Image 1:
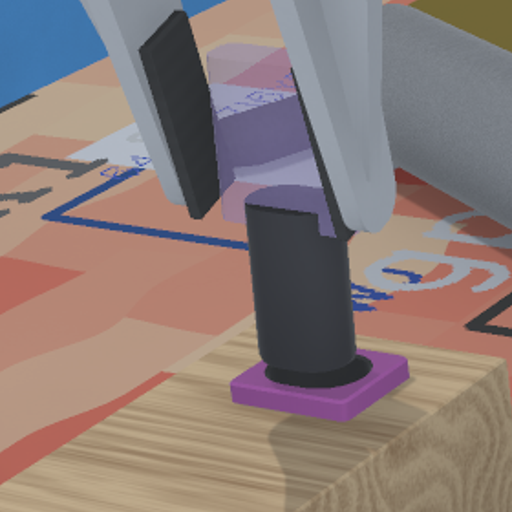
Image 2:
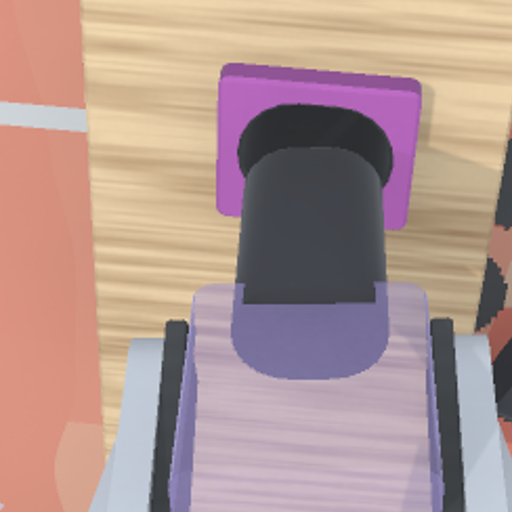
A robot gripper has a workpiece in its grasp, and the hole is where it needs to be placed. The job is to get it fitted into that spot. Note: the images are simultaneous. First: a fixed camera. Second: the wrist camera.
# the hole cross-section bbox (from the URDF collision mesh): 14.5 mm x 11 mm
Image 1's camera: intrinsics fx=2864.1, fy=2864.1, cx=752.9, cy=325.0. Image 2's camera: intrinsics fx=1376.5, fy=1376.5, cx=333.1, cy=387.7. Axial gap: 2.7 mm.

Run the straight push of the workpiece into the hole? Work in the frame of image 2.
Not yet. Tilt the workpiece's rear end 2.5° left, pivoting on its tip. Twist it 4.8° clockwise, as seen from its rear end. Shift the workpiece 2 mm towards the camera. Then push it straight in.
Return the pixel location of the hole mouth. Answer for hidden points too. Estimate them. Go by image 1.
(318,368)
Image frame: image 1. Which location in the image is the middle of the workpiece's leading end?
(308,356)
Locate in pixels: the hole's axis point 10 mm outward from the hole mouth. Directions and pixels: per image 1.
(309,300)
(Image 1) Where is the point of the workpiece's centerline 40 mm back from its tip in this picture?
(282,73)
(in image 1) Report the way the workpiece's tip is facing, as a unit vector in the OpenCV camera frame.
[0.02, 0.91, 0.40]
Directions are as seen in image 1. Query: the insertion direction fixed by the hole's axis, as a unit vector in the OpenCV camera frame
[0.07, 0.92, 0.40]
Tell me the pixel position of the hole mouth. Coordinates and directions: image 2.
(315,158)
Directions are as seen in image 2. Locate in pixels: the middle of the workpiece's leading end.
(313,189)
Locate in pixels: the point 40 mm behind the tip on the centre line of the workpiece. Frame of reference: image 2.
(306,478)
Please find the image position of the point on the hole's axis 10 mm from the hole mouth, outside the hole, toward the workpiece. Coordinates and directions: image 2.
(309,216)
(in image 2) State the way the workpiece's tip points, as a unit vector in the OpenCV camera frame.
[0.00, -0.65, 0.76]
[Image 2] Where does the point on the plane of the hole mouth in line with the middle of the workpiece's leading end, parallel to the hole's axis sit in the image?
(314,175)
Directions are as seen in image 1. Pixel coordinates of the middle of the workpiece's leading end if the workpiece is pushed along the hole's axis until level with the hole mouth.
(310,374)
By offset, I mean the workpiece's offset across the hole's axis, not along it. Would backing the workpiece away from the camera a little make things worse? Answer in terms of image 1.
No
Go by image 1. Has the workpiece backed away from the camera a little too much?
No
